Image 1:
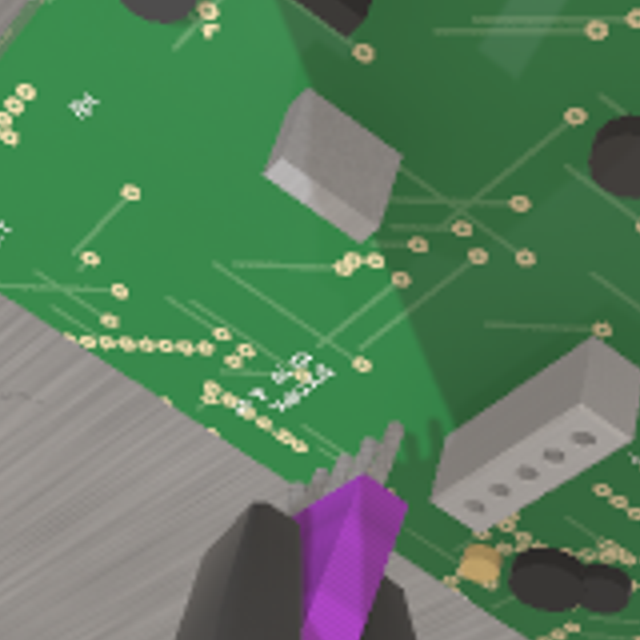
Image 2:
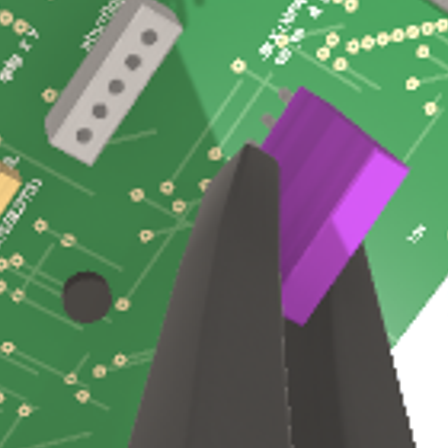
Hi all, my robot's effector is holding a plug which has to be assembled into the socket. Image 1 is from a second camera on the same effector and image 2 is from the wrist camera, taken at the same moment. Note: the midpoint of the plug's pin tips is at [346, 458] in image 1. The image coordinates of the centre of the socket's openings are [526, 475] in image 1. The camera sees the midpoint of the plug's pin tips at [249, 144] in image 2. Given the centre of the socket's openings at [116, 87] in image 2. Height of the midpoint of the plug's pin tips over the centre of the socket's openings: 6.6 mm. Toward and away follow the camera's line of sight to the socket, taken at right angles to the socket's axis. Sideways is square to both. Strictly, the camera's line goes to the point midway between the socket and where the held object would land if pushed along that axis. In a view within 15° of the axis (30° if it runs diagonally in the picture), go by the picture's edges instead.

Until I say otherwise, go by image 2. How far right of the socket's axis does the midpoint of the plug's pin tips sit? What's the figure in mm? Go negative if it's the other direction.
10.8
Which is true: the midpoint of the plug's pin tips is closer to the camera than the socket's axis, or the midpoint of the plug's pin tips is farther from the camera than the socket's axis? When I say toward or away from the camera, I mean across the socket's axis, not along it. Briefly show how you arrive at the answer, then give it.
Image 2: tip at [249, 144], socket at [116, 87]
Image 1: tip at [346, 458], socket at [526, 475]
Let g be the gap along the axis, d the offset away from image 2's camera, and s the offset to the right in image 2
s ≈ 10.8 mm
In image 2 it looks 11.7 mm out along the axis: 0.35 g + 0.93 d - 0.09 s = 11.7
In image 1 it looks 1.8 mm out along the axis: 0.76 g - 0.58 d + 0.29 s = 1.8
Solving: g = 6.7 mm, d = 11.1 mm
=> farther
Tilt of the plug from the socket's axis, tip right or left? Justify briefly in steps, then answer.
Tip at [249, 144]
20 mm back along its center line: [307, 205]
If it were straight, that would be at [292, 215]
The difference has a component of 17.9 px right
At about 9.88 px/mm, that's 17.9 / 9.88 = 1.8 mm
Its rear end leans asin(1.8 / 20) = 5° that way, so its tip points left
=> left
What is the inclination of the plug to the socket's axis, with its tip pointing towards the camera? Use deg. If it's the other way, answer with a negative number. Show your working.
Tip at [249, 144]
20 mm back along its center line: [307, 205]
If it were straight, that would be at [292, 215]
The difference has a component of 1.4 px closer to the camera
At about 8.78 px/mm, that's 1.4 / 8.78 = 0.2 mm
Its rear end leans asin(0.2 / 20) = 1° that way, so its tip points farther from the camera
=> -1
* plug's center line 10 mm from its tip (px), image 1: [309, 552]
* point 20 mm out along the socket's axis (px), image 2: [141, 150]
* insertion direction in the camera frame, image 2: [-0.17, -0.33, 0.93]
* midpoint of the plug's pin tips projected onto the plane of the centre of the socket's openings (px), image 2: [237, 124]
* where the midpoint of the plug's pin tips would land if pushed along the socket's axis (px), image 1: [364, 400]
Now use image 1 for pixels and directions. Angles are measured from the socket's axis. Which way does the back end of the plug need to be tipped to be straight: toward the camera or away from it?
The back end needs to be tipped toward the camera.
